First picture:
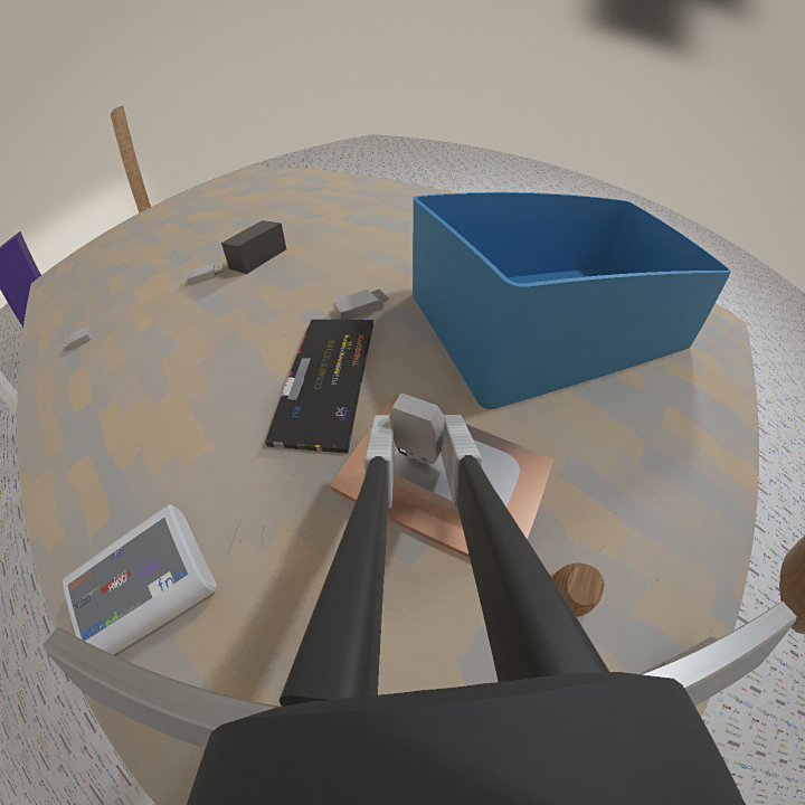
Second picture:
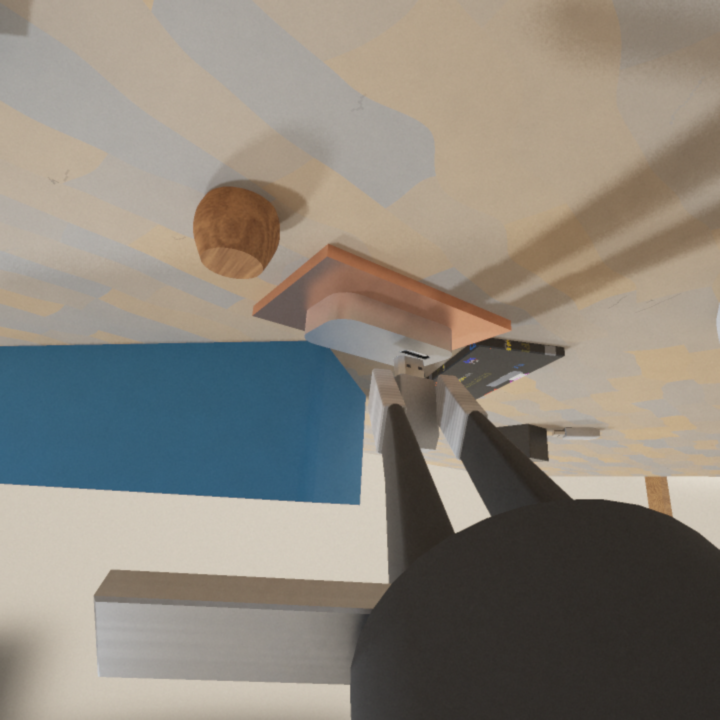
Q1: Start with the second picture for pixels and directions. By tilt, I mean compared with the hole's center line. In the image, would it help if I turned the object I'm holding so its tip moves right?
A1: Yes

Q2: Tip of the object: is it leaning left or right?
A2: Left.

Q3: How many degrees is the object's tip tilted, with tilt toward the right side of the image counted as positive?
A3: -5°

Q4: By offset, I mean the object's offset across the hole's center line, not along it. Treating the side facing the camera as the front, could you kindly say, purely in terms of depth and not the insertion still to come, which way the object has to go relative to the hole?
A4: Toward the back

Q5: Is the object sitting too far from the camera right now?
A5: No

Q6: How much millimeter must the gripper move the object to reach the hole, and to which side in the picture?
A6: 3 mm to the right

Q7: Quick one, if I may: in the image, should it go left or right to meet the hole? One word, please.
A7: right

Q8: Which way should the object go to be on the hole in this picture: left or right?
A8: right

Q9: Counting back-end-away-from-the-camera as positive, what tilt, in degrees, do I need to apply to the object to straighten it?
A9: 3 degrees

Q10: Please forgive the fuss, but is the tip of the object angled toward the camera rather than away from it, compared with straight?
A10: No
